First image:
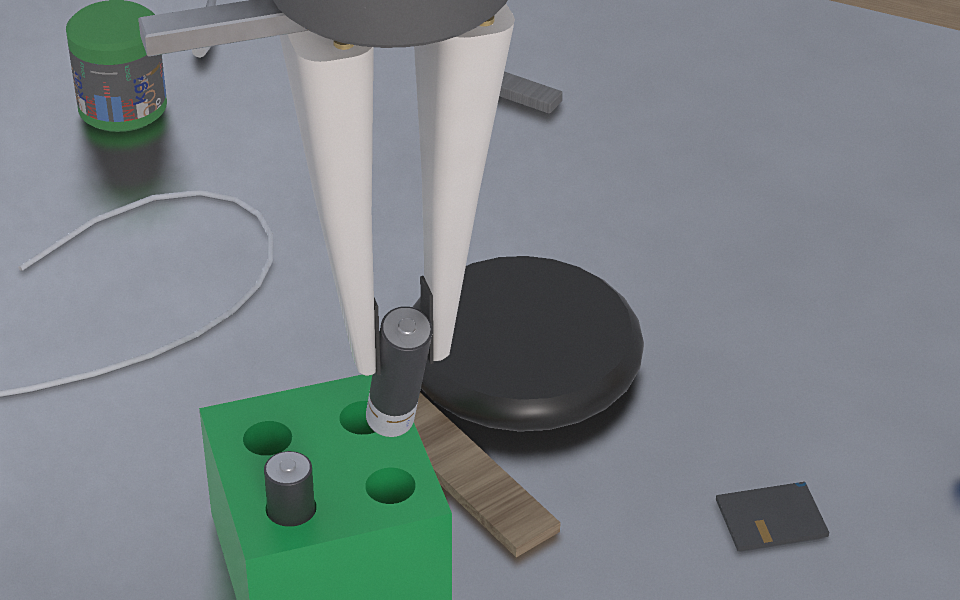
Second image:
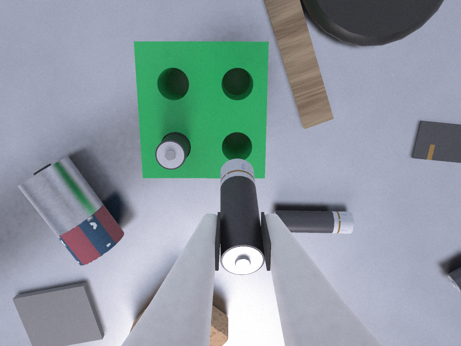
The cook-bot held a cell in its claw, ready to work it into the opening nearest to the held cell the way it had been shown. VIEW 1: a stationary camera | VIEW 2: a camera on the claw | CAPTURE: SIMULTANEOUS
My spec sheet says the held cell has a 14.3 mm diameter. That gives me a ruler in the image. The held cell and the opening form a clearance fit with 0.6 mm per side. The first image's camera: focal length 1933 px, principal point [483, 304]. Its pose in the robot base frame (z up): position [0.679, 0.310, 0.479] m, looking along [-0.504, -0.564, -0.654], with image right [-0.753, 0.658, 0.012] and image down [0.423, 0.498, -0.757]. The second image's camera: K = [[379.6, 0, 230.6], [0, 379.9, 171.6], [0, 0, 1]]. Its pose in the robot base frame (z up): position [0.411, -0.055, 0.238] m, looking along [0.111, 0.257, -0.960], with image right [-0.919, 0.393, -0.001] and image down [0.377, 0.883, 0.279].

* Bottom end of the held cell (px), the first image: [390, 415]
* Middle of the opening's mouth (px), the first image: [390, 485]
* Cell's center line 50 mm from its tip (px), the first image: [406, 327]
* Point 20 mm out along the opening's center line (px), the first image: [389, 439]
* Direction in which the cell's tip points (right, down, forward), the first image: [-0.13, 0.53, 0.84]
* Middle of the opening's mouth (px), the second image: [237, 147]
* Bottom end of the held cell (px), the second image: [236, 172]
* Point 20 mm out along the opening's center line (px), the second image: [237, 156]
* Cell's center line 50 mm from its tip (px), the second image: [242, 260]
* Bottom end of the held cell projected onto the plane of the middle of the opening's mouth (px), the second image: [236, 154]
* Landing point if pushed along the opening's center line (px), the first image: [392, 494]
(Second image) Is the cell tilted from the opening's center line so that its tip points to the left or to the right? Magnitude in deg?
Left, 1°
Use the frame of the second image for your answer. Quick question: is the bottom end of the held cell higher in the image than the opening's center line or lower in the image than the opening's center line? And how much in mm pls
Lower, 3.6 mm
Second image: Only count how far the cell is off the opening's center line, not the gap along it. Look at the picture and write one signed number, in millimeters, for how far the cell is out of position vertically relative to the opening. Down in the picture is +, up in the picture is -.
+3.6 mm
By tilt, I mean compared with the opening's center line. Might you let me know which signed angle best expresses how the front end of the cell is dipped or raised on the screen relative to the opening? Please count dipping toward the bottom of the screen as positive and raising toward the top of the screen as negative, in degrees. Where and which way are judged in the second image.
-18°
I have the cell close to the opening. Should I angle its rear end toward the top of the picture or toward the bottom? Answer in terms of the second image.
Top
